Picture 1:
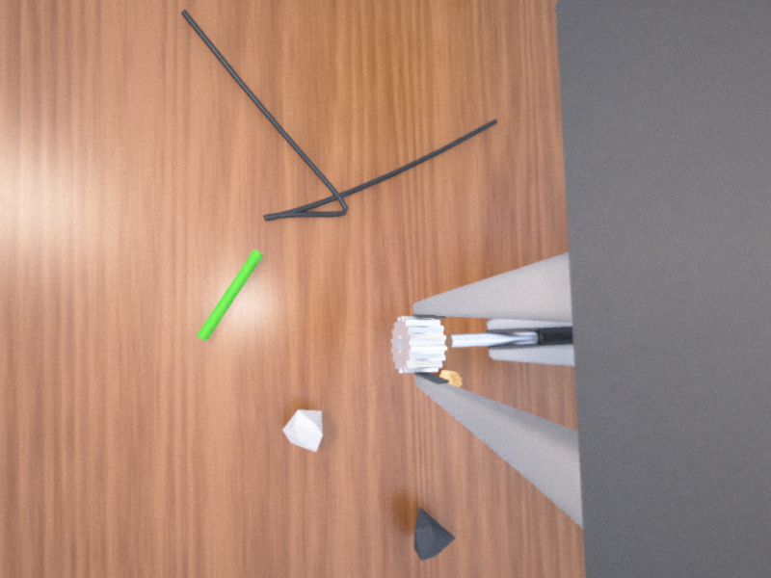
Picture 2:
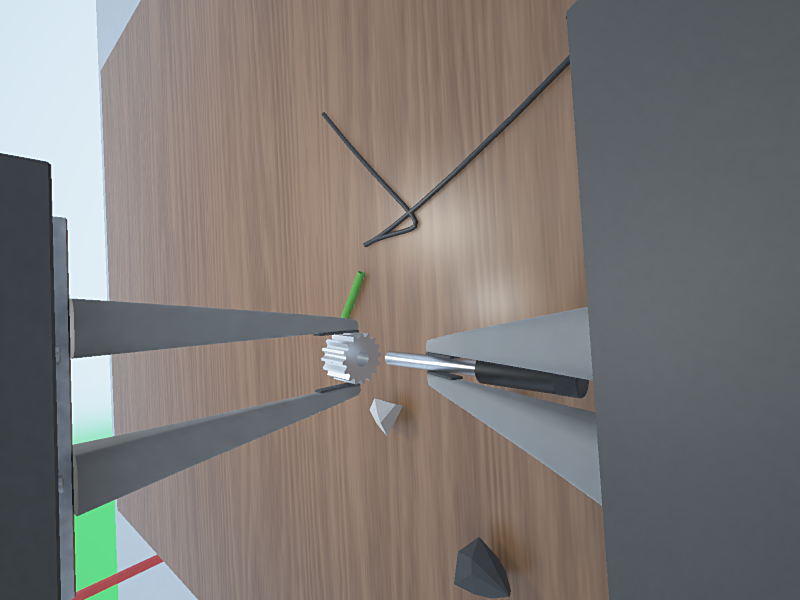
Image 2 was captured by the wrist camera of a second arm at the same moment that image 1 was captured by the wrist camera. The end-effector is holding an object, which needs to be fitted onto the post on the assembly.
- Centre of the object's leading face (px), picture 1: [433, 344]
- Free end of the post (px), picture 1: [449, 340]
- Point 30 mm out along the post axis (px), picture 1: [395, 343]
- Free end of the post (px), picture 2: [390, 357]
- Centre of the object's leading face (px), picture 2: [362, 358]
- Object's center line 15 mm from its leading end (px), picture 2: [344, 355]
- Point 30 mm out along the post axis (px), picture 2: [351, 353]
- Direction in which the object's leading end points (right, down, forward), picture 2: [0.73, 0.01, -0.68]
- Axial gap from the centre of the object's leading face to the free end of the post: 13 mm
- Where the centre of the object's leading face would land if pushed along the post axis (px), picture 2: [379, 360]
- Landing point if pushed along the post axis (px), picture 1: [456, 343]
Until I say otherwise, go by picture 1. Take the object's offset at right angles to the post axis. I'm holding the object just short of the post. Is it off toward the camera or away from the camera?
It's off toward the camera.
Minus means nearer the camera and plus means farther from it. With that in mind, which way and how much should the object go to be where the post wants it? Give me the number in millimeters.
+7 mm
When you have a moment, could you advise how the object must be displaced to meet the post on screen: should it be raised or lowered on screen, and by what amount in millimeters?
Raised, 1 mm
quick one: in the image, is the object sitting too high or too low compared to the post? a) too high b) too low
b
